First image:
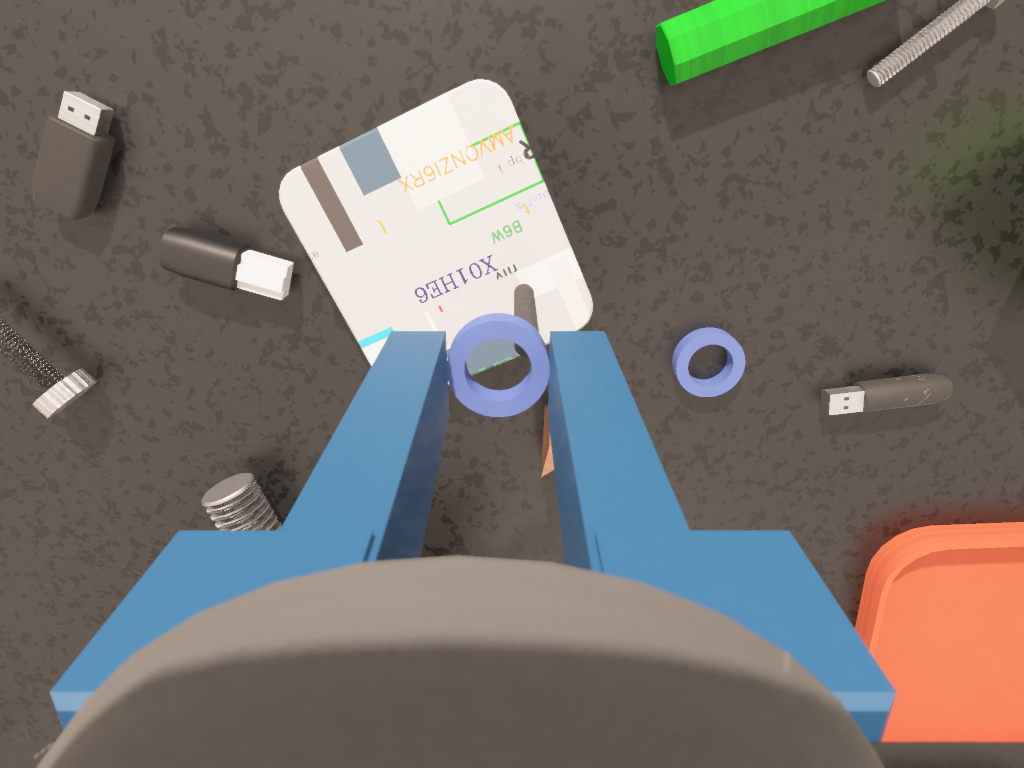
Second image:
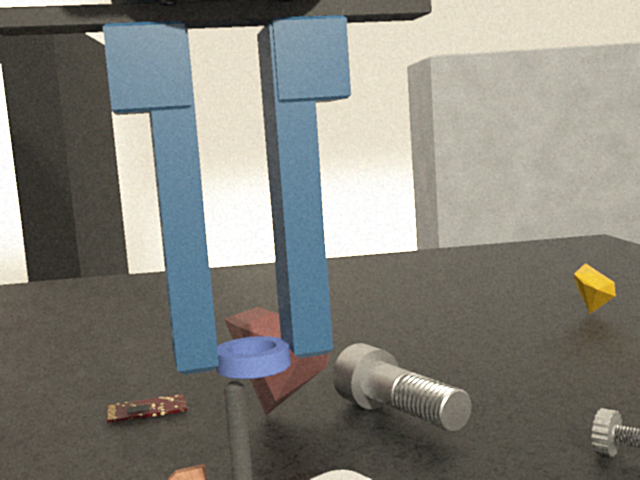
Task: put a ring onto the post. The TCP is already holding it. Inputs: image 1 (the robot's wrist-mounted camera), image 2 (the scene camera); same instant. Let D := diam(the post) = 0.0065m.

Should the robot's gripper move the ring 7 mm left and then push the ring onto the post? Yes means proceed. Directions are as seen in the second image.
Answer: Yes. It's already straight, so go ahead.
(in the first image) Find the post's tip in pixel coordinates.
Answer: (527, 347)
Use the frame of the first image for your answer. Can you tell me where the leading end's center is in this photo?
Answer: (498, 360)
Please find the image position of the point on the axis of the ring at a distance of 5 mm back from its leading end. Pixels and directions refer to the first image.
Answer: (498, 367)
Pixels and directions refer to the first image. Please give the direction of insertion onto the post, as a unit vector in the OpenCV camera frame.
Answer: [0.00, -0.38, 0.92]
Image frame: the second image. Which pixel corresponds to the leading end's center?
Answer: (253, 366)
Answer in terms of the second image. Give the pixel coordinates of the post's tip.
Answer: (233, 382)
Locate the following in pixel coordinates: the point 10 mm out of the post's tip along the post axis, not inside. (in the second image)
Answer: (231, 352)
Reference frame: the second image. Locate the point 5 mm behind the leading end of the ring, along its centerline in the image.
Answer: (252, 351)
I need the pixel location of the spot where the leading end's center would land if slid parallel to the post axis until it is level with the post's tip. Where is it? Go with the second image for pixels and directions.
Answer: (254, 377)
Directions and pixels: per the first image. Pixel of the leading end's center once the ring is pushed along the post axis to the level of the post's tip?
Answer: (498, 355)
